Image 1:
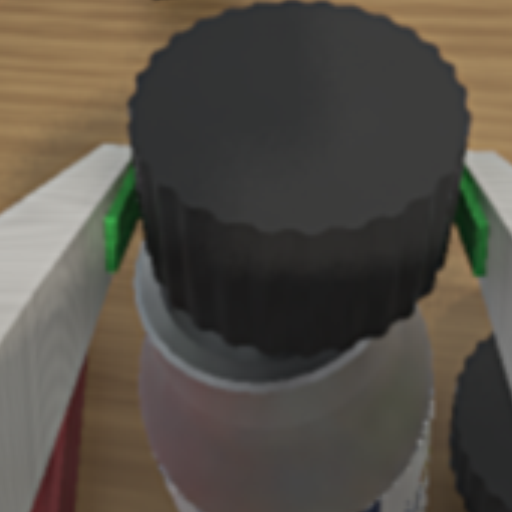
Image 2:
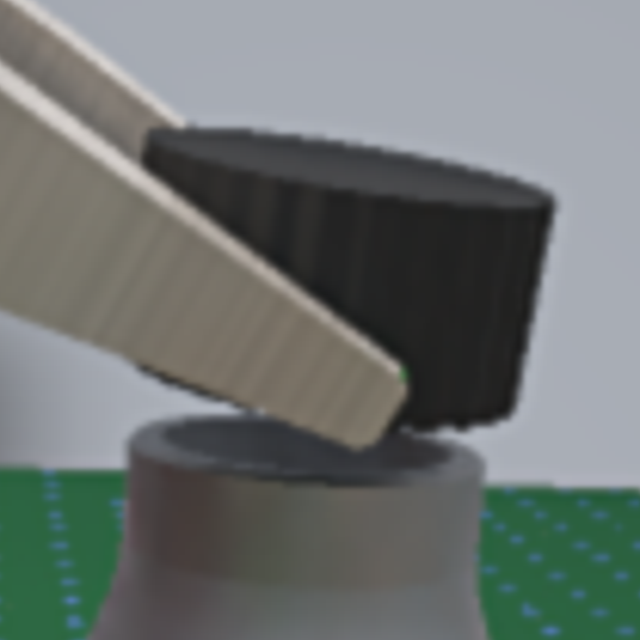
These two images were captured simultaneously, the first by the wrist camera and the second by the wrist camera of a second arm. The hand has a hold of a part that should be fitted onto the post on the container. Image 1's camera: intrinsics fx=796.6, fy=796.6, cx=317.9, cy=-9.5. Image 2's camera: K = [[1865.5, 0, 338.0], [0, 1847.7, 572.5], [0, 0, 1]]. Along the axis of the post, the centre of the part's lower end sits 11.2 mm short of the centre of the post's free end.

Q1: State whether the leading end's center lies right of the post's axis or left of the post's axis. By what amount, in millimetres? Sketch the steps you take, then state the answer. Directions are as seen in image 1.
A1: Leading end at (297, 215), post at (267, 254)
Gap along the axis ≈ 11.2 mm
Pushed straight on, it lands at (302, 249)
Its miss has a component of 34.7 px right
Scale that way ≈ 5.08 px/mm
Offset = 34.7 / 5.08 = 6.8 mm
Answer: right, 6.8 mm
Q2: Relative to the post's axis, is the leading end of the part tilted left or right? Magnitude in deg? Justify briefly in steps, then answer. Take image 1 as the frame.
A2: Leading end at (297, 215)
30 mm back along its center line: (300, 96)
If it were straight, that would be at (284, 106)
The difference has a component of 17.8 px right
At about 6.01 px/mm, that's 17.8 / 6.01 = 3.0 mm
Its rear end leans asin(3.0 / 30) = 6° that way, so its leading end points left
Answer: left, 6°
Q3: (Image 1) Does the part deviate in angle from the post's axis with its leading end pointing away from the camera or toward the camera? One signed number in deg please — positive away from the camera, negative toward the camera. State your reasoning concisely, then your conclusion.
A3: If it were straight, the part would be seen about 36° from end-on
It's seen about 40° from end-on
Its rear end leans 40 - 36 = 4° away from the camera, so its leading end points toward the camera
Answer: -4
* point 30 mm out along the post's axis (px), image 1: (250, 155)
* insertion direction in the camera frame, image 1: [0.06, 0.78, 0.63]
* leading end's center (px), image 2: (319, 374)
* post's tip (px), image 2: (307, 442)
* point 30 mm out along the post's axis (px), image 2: (322, 239)
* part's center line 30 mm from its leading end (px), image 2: (352, 164)
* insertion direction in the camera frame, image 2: [-0.07, 0.97, 0.24]
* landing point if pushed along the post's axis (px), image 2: (313, 451)
